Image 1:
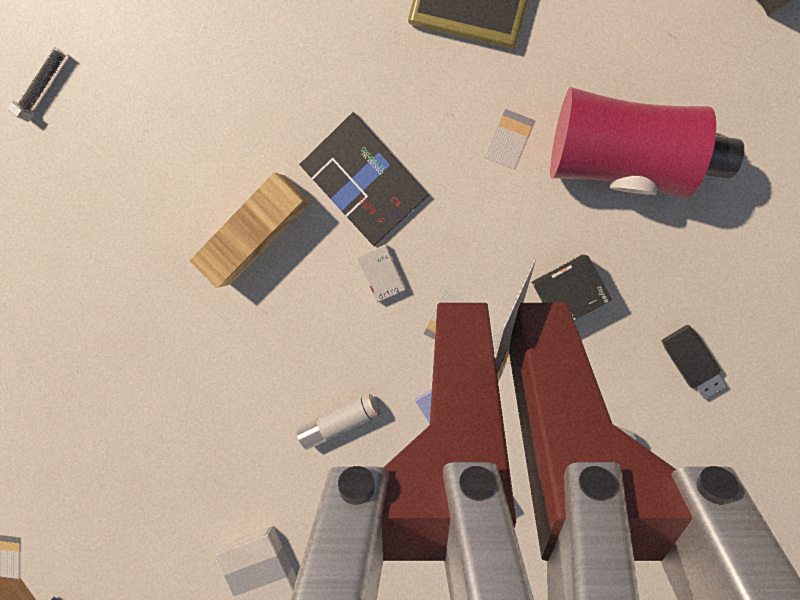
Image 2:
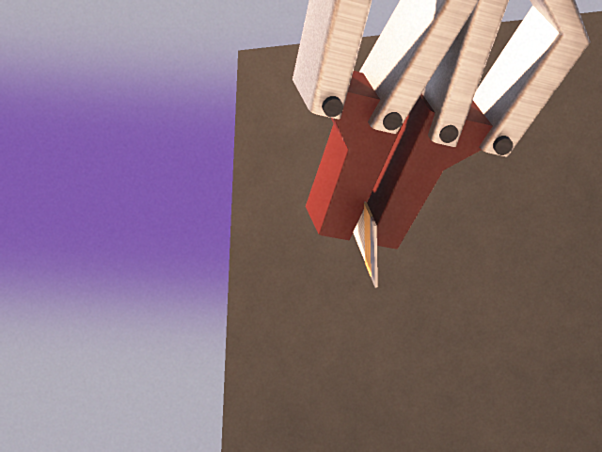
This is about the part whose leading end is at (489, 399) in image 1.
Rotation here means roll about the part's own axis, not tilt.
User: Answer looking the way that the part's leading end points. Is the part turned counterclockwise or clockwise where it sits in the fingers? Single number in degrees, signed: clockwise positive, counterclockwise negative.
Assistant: 24.4
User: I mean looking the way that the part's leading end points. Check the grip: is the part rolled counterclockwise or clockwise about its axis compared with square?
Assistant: clockwise
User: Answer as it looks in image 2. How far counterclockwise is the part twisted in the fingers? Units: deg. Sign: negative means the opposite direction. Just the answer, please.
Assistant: 24.4
